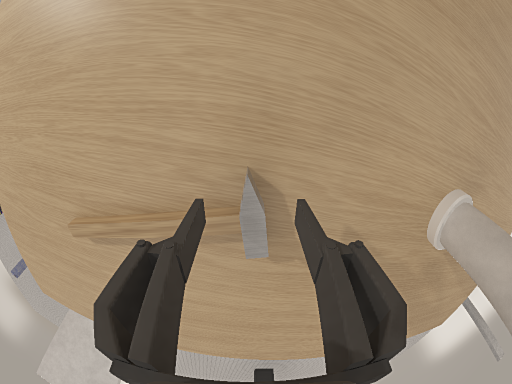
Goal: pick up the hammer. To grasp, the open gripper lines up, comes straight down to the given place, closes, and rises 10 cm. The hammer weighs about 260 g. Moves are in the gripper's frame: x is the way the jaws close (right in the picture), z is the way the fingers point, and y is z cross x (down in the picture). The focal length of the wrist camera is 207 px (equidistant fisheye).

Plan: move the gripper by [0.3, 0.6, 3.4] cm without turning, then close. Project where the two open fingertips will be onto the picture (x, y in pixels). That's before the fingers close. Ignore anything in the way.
[217, 197] and [291, 197]

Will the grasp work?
Yes.
